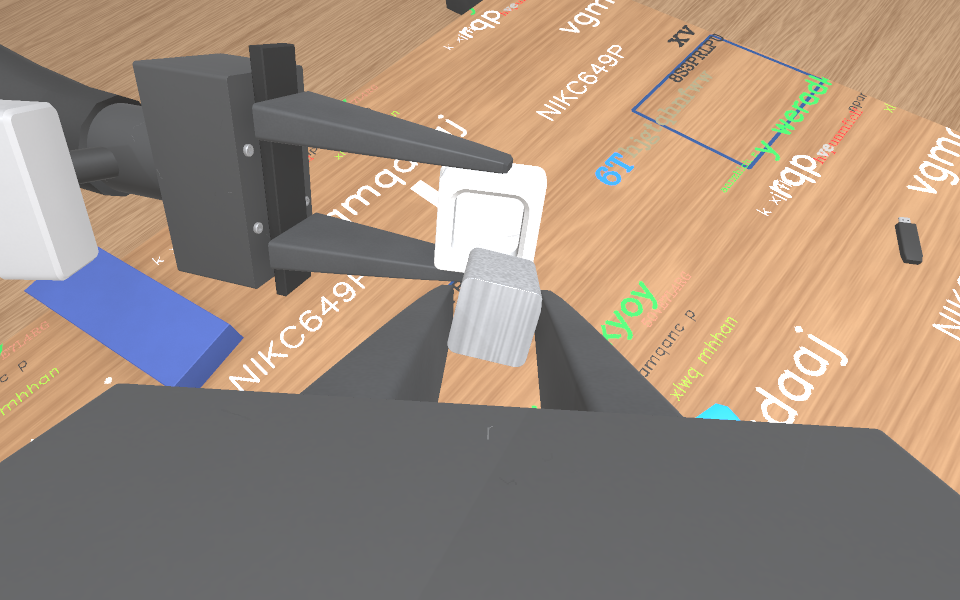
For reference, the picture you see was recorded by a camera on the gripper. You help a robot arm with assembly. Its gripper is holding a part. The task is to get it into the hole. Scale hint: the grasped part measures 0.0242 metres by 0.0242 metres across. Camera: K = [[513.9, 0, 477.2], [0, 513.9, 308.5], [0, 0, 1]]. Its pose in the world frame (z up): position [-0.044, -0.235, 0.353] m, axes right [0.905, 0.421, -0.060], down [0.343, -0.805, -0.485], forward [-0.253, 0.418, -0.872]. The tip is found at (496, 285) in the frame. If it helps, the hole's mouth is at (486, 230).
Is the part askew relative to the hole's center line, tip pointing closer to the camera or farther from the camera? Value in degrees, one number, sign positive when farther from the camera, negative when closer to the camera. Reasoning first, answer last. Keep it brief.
If it were straight, the part would be seen about 28° from end-on
It's seen about 17° from end-on
Its tail end leans 28 - 17 = 11° closer to the camera, so its tip points farther from the camera
Final answer: 11
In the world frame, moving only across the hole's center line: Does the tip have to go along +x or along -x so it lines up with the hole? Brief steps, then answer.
Move right ≈ -6.3 mm, along [0.94, 0.31, -0.11]
Move farther from the camera ≈ -8.4 mm, along [0.07, -0.51, -0.86]
x: -6.3 × 0.94 + -8.4 × 0.07 = -6.5 mm
Final answer: -x
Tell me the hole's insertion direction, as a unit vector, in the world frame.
[-0.32, 0.80, -0.51]
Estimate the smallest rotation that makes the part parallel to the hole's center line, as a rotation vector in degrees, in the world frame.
[10, 3, -2]
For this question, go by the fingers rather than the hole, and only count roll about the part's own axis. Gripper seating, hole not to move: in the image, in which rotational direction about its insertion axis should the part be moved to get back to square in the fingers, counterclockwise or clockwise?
Counterclockwise
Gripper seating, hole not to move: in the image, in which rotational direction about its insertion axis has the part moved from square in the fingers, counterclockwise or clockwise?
Clockwise
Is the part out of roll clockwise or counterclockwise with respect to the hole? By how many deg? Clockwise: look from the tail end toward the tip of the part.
7° clockwise
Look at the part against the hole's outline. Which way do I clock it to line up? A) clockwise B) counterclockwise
B
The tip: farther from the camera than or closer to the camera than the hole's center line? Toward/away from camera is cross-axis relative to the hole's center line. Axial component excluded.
Farther
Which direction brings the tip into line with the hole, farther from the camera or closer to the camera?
Closer
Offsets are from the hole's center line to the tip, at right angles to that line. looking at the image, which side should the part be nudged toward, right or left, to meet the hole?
left
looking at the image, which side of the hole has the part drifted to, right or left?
right
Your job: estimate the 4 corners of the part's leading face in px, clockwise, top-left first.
(471, 245), (537, 262), (519, 323), (456, 308)
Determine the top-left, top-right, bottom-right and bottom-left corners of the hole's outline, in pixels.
(454, 192), (526, 201), (516, 266), (449, 257)
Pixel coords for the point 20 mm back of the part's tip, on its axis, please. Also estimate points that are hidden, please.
(495, 303)
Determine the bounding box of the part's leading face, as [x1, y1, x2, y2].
[456, 245, 537, 323]
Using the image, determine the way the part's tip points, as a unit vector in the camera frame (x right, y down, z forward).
[0.05, -0.34, 0.94]
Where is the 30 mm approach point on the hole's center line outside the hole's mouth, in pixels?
(481, 262)
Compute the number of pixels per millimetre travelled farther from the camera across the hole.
2.3
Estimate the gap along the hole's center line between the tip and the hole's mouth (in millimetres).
30.0
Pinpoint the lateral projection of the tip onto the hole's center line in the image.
(481, 262)
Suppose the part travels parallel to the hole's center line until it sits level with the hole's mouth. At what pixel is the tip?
(499, 251)
